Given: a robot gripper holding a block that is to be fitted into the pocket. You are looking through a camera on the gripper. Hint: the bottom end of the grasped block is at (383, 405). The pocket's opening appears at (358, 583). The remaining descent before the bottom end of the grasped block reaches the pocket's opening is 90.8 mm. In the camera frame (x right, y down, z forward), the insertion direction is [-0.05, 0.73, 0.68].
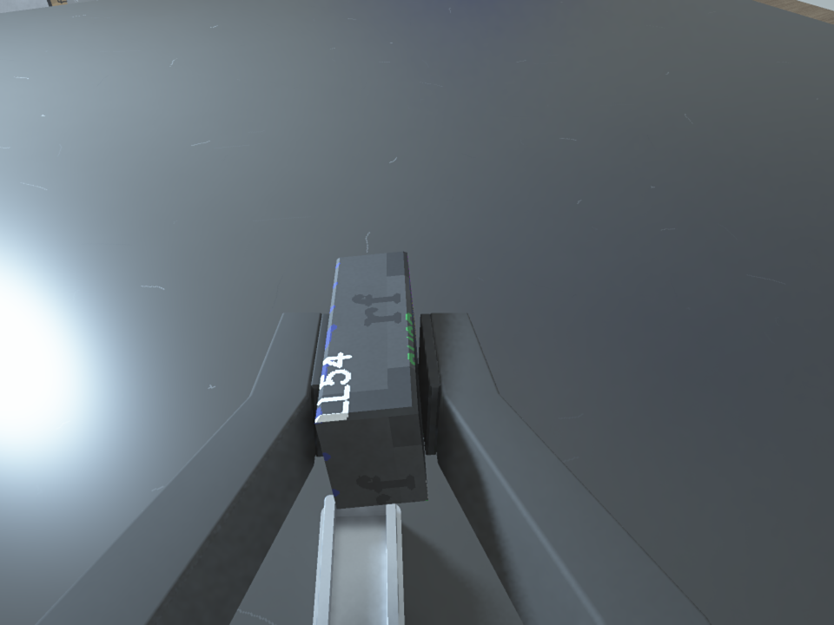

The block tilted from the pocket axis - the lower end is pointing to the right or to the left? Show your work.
Lower end at (383, 405)
20 mm back along its center line: (372, 336)
If it were straight, that would be at (383, 345)
The difference has a component of 11.4 px to the left
At about 4.75 px/mm, that's 11.4 / 4.75 = 2.4 mm
Its top leans asin(2.4 / 20) = 7° that way, so its lower end points to the right
Answer: right
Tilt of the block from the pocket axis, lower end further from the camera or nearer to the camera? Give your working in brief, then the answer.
If it were straight, the block would be seen about 38° from end-on
It's seen about 47° from end-on
Its top leans 47 - 38 = 9° further from the camera, so its lower end points nearer to the camera
Answer: nearer
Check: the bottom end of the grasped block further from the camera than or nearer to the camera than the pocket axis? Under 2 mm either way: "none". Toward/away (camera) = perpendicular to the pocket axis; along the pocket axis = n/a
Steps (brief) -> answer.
Lower end at (383, 405), pocket at (358, 583)
Gap along the axis ≈ 90.8 mm
Pushed straight in, it lands at (381, 573)
Its miss has a component of 9.1 px further from the camera
Scale that way ≈ 3.02 px/mm
Offset = 9.1 / 3.02 = 3.0 mm
Answer: further
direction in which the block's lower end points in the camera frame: [0.09, 0.82, 0.56]
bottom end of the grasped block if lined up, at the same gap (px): (350, 416)
